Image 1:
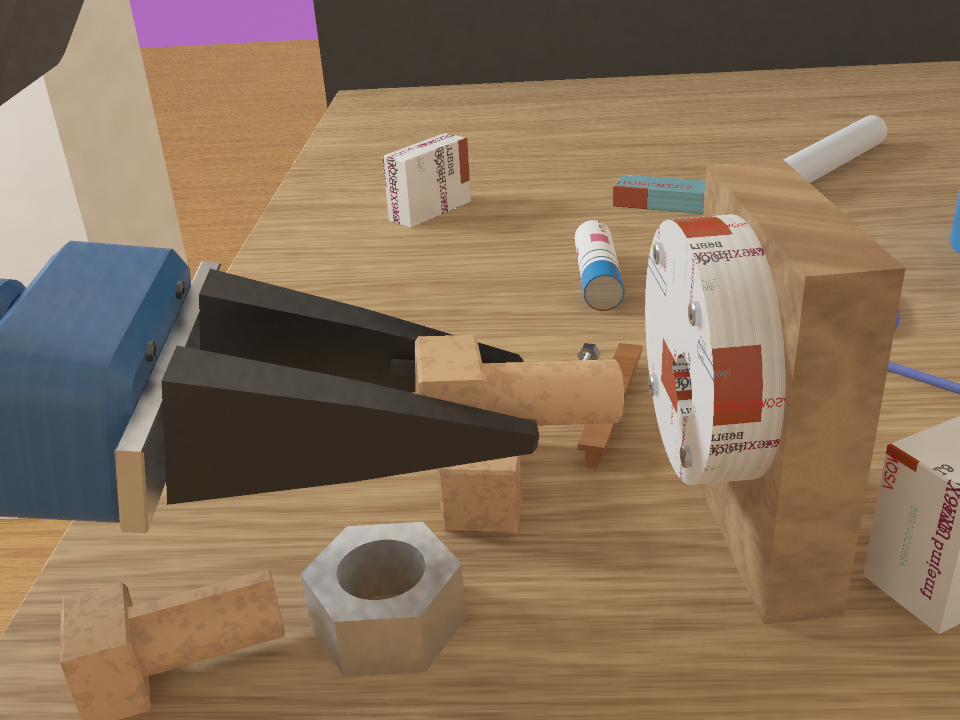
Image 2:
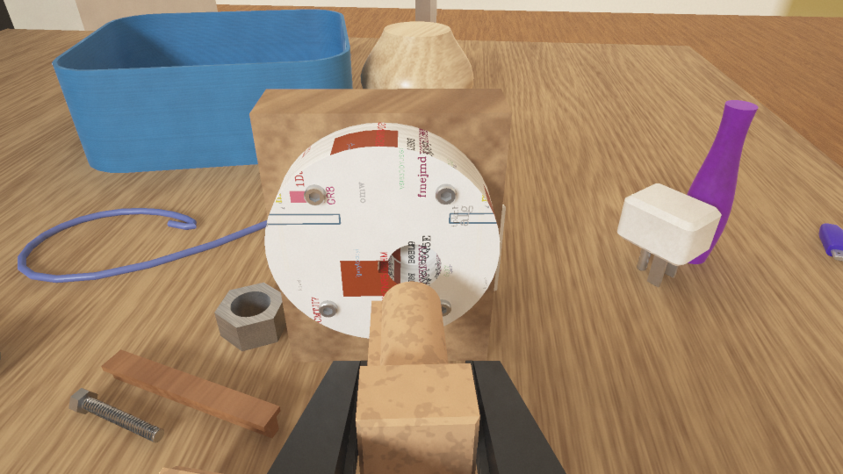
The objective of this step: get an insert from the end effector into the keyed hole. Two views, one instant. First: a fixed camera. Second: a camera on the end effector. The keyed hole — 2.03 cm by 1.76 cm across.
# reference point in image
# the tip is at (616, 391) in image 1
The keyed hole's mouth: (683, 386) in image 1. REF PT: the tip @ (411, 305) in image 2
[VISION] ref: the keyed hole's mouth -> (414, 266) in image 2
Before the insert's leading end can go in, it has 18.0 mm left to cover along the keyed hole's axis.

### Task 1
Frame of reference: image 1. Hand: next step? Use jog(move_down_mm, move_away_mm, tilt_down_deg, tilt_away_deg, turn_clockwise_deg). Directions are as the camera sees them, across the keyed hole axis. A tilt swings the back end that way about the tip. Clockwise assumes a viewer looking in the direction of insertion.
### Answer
jog(0.2, -1.1, 3, 3, 0)
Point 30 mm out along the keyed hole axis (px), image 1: (573, 395)
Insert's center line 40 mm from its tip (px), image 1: (470, 396)
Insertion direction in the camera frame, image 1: [1.00, -0.09, 0.04]
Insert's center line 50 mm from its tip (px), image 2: (417, 446)
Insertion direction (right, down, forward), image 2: [-0.01, -0.55, 0.84]
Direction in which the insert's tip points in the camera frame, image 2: [-0.04, -0.48, 0.88]
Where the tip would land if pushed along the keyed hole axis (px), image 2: (410, 267)
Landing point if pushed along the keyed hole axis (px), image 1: (682, 385)
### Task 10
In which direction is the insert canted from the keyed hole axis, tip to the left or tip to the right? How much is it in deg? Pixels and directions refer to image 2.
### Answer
Left, 1°
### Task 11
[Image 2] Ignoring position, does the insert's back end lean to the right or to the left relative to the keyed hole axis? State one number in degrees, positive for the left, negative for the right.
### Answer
-1
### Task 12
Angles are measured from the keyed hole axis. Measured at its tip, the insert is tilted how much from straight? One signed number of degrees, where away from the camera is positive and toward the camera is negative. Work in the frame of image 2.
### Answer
+4°
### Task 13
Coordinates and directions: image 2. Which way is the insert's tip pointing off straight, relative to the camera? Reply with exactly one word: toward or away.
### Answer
away
